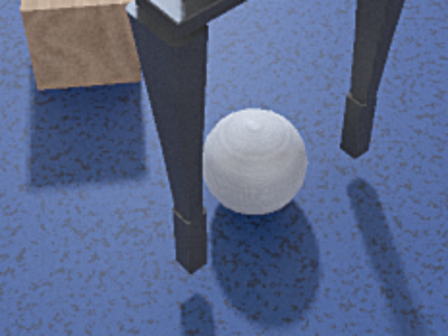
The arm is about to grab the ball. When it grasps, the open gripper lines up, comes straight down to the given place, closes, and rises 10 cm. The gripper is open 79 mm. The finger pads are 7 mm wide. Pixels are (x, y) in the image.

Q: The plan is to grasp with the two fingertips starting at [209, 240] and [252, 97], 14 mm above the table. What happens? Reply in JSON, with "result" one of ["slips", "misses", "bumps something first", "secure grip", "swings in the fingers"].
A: {"result": "secure grip"}
